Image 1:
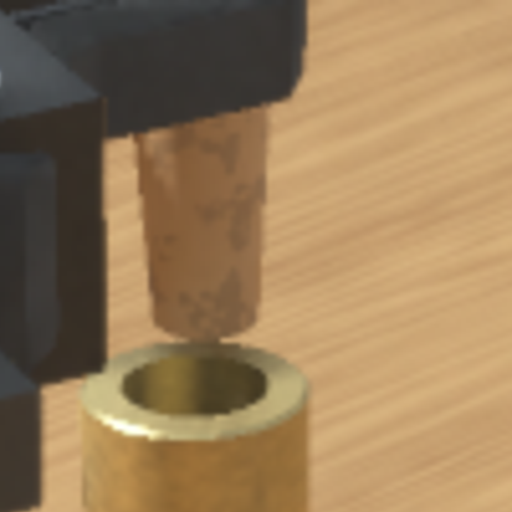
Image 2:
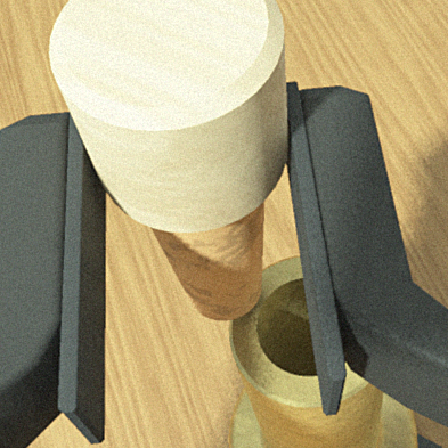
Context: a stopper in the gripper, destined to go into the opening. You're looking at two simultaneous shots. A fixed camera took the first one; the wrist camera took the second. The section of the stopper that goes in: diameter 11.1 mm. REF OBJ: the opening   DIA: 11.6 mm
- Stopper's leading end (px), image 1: (205, 315)
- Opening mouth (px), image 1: (194, 385)
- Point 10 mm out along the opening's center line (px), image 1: (192, 264)
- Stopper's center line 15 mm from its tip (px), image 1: (201, 138)
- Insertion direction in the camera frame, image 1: [0.01, 0.82, 0.57]
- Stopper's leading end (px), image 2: (224, 285)
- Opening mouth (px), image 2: (308, 325)
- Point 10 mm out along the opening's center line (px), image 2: (304, 287)
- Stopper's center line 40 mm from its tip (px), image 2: (169, 46)
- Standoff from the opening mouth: 1.3 mm
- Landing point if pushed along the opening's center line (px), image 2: (226, 290)
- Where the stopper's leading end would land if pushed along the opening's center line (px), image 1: (205, 330)

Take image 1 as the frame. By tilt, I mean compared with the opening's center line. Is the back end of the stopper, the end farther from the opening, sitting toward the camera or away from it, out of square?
Toward the camera

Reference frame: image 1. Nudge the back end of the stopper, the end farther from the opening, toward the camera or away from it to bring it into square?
Away from it

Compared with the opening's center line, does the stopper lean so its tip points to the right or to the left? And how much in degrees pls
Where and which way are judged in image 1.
Right, 0.4°

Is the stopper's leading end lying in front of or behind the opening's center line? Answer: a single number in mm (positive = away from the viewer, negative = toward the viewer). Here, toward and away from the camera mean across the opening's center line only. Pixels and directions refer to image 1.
10.4

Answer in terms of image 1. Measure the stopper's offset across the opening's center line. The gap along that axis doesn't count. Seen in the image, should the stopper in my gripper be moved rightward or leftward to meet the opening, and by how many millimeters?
Leftward, 1.0 mm

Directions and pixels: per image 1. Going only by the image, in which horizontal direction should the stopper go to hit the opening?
Leftward
